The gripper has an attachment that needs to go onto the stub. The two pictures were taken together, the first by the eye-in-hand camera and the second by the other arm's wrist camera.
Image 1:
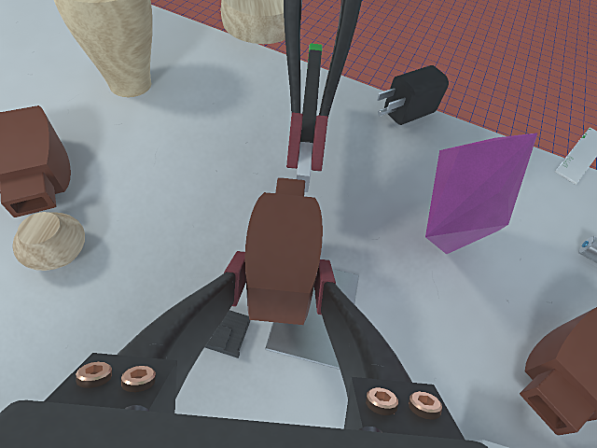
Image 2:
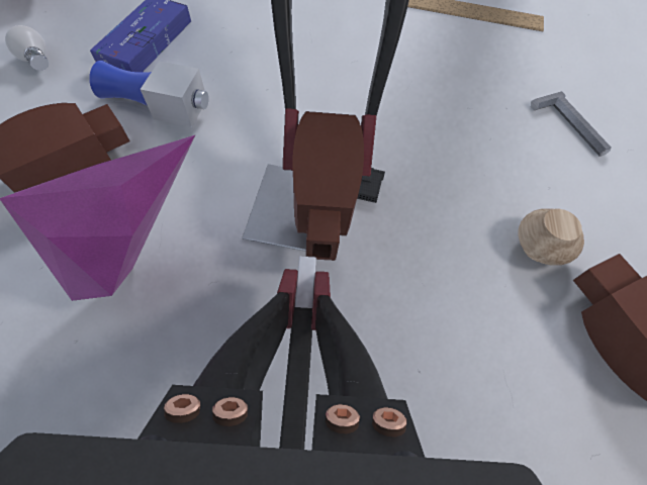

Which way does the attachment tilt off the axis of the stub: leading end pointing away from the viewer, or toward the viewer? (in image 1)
away
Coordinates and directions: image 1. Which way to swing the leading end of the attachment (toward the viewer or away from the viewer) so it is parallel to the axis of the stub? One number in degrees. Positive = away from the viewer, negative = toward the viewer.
-9
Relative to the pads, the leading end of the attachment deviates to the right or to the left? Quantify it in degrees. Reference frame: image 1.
0 degrees
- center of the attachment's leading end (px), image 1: (290, 193)
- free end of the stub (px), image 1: (302, 183)
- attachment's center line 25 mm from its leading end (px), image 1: (286, 228)
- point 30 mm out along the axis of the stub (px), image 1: (298, 229)
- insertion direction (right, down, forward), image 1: [0.08, -0.85, 0.51]
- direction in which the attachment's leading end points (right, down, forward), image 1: [0.07, -0.77, 0.64]
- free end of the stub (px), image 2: (307, 265)
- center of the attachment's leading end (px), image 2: (321, 251)
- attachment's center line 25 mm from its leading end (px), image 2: (324, 204)
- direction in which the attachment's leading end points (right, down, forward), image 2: [-0.05, 0.91, -0.40]
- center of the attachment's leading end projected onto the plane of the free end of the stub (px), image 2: (320, 265)
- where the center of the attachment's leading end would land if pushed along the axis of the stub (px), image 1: (291, 182)
